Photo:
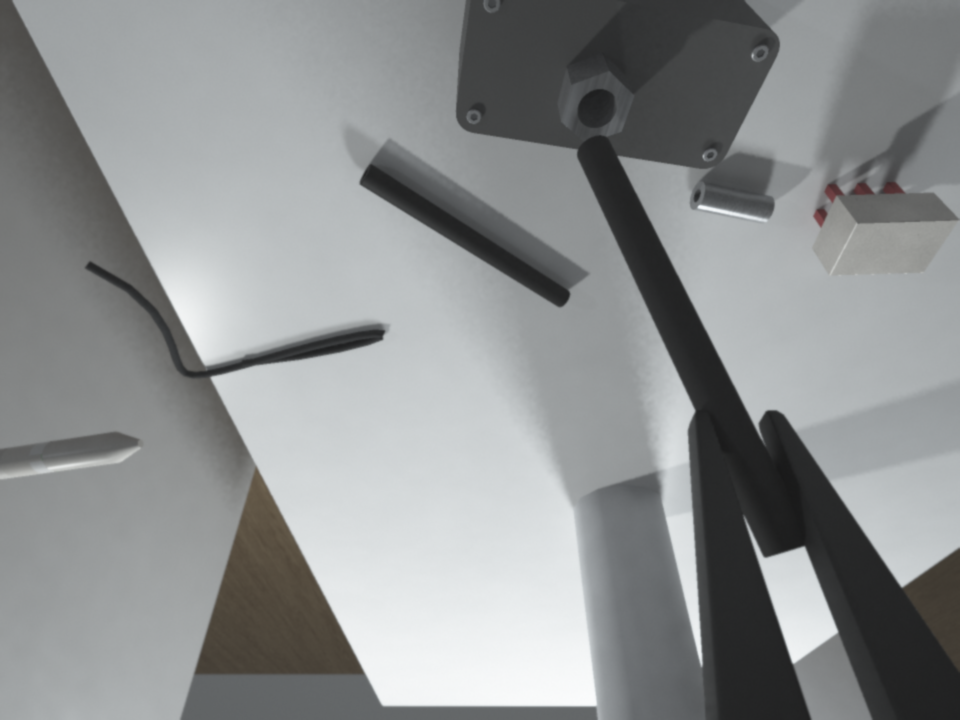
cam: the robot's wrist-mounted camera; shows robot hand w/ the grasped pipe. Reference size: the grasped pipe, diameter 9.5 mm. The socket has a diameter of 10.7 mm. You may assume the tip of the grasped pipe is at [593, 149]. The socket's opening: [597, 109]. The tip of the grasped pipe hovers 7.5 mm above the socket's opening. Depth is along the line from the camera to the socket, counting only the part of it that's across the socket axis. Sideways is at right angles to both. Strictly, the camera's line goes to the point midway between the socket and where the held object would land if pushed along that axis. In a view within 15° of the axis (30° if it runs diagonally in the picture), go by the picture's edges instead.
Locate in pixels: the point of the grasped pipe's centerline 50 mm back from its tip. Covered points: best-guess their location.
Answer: [666, 299]

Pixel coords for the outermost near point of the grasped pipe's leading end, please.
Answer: [590, 137]

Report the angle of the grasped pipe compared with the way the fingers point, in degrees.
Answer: 21 deg

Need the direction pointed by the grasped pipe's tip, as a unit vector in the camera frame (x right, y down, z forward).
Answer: [-0.26, -0.86, 0.43]

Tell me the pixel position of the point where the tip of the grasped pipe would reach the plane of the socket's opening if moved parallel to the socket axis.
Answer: [589, 136]

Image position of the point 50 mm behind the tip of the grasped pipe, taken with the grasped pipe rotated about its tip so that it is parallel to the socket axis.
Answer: [624, 265]

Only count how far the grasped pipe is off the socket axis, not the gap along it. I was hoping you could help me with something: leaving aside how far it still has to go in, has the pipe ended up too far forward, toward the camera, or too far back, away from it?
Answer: back

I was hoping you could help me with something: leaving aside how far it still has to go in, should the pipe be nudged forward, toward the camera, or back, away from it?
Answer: forward

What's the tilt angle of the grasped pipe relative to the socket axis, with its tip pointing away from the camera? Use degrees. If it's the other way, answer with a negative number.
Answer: -20

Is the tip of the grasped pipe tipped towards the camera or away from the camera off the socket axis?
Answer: towards

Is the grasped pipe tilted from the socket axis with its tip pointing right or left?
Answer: left

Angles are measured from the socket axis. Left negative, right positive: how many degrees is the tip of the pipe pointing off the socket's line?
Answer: -8°

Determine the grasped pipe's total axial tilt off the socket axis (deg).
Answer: 21 deg
